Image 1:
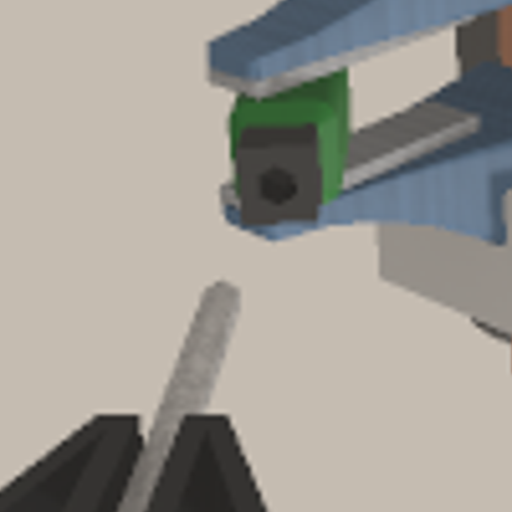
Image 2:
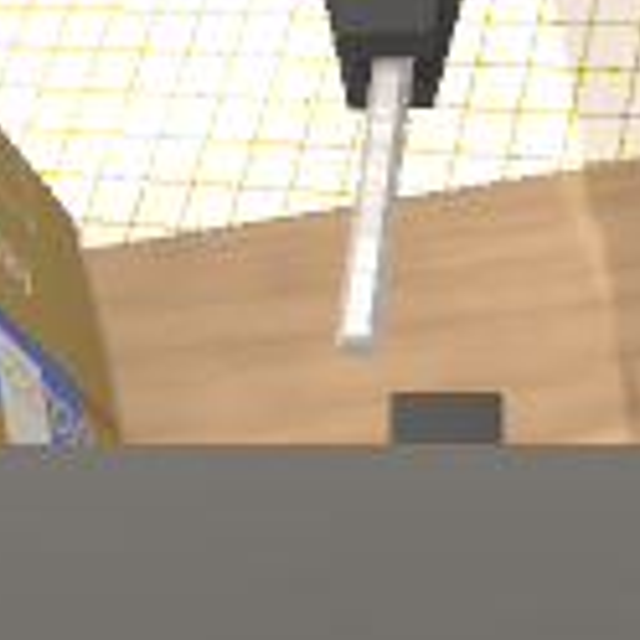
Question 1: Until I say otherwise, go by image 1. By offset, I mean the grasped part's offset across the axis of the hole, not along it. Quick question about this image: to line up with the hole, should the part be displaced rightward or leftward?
It should be displaced rightward.

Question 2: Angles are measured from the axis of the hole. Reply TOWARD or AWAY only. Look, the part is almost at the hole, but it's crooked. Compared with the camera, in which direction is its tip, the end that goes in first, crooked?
AWAY

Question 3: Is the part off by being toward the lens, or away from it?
Away from the lens, 7.0 mm.
